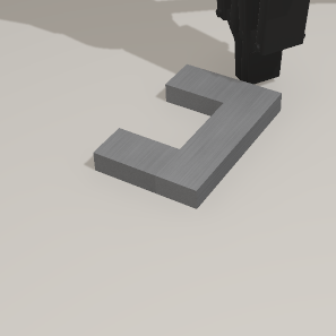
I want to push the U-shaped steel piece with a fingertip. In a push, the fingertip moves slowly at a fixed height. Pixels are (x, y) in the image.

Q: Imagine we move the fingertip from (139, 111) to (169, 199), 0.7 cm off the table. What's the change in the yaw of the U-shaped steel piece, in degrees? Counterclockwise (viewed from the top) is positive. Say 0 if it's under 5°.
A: 52
